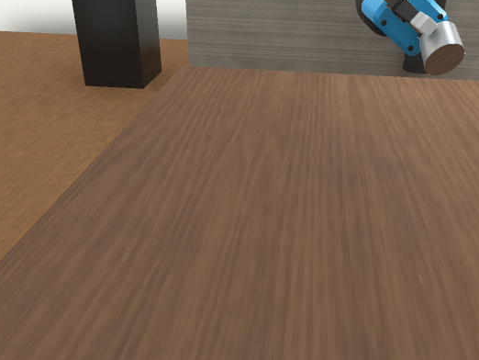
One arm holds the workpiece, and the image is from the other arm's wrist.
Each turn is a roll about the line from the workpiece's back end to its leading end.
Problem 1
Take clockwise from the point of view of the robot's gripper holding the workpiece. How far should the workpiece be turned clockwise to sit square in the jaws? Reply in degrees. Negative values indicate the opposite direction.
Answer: 8
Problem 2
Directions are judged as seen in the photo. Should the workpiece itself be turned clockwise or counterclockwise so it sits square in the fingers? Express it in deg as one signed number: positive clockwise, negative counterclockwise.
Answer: -8
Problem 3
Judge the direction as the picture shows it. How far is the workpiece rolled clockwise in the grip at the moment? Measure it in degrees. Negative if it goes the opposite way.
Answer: 8
